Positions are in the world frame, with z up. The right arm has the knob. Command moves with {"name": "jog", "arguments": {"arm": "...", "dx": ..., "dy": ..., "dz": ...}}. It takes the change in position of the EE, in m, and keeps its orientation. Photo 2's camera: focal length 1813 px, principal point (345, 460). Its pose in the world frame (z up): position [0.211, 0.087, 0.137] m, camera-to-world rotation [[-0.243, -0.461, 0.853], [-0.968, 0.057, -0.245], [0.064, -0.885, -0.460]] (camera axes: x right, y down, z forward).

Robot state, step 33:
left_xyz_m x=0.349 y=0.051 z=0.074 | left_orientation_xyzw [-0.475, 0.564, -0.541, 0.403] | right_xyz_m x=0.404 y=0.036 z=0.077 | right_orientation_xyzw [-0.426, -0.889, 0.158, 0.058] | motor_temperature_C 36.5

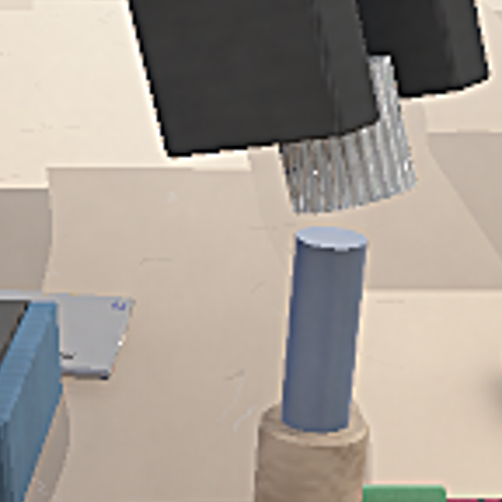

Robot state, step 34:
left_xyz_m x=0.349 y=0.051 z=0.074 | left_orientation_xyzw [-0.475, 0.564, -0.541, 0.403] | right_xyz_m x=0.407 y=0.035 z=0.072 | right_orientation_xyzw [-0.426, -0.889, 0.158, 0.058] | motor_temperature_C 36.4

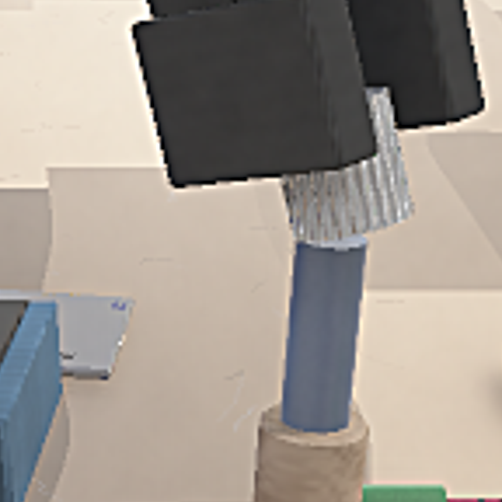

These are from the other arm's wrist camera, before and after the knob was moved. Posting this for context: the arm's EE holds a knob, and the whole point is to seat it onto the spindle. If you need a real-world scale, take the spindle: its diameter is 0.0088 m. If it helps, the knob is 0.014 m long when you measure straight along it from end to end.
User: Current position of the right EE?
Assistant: x=0.407 y=0.035 z=0.072
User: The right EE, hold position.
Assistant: {"name": "jog", "arguments": {"arm": "right", "dx": 0.000, "dy": 0.000, "dz": 0.000}}
